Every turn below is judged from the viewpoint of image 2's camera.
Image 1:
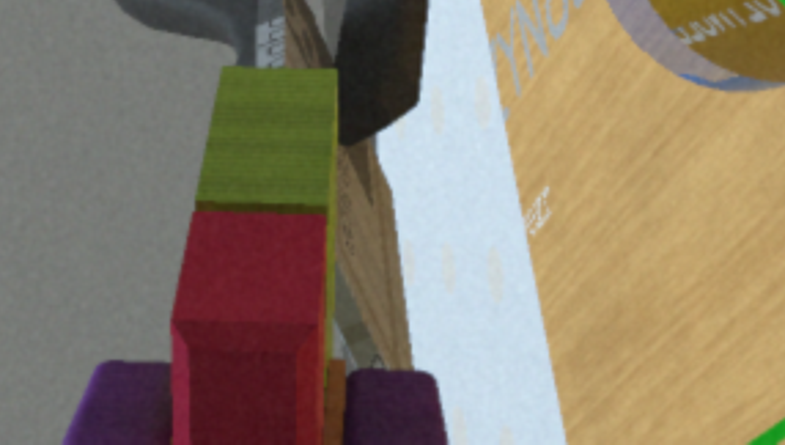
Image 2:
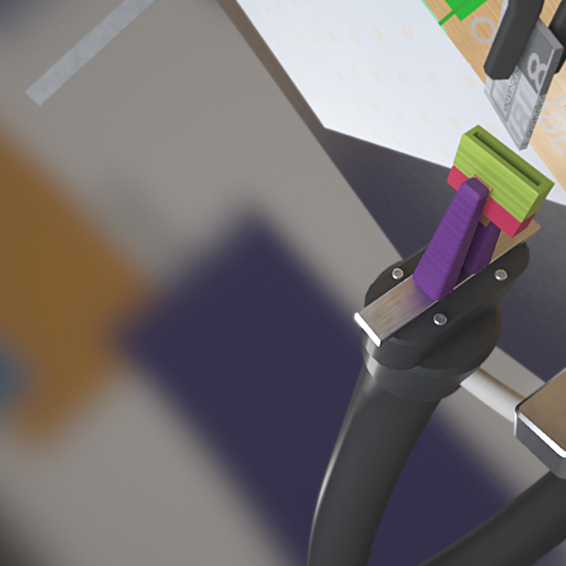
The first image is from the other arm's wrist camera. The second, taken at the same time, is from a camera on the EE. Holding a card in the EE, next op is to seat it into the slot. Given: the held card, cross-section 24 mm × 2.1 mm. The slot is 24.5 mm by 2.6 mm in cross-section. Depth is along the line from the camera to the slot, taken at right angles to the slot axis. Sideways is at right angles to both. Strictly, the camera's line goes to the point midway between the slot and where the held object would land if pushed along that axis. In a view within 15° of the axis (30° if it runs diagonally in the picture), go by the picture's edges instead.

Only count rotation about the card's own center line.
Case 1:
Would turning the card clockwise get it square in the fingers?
Yes
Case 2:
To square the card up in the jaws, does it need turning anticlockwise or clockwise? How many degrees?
Clockwise, 11°
